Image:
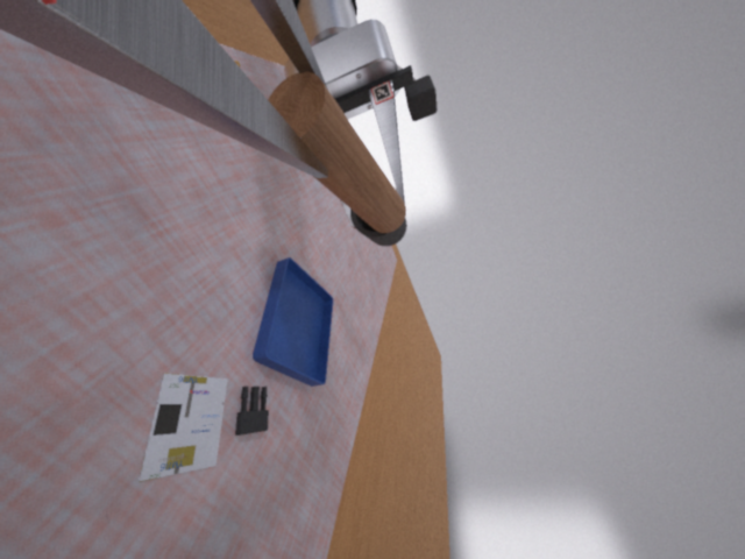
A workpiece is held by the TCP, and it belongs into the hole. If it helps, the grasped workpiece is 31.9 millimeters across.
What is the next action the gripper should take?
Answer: Swing the workpiece's back end 10 deg right and 8 deg toward the bottom of the picture, pivoting on its leading end. Move the workpiece 11.1 mm left and 3.3 mm toward the top of the picture. Then slide it straight in.

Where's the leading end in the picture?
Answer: x=387, y=213

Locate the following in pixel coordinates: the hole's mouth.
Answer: x=374, y=211

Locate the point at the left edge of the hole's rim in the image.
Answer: x=355, y=212

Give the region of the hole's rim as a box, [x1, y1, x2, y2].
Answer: [355, 191, 394, 231]

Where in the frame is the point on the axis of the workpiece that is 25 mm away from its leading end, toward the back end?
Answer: x=375, y=200

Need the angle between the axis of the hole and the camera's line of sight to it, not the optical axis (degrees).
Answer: 19

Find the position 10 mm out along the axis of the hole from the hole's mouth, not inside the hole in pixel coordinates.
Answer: x=372, y=208

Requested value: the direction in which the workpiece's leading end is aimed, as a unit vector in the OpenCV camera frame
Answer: [0.38, 0.15, 0.91]

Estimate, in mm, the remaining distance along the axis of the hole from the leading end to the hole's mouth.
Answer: Can't tell exactly at this size: about 0 to 15 mm. A closer look would settle it.

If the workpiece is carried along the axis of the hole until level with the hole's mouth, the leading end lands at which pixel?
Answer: x=388, y=214

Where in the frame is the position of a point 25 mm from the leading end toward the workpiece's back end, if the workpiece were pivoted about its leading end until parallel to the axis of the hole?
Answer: x=381, y=204
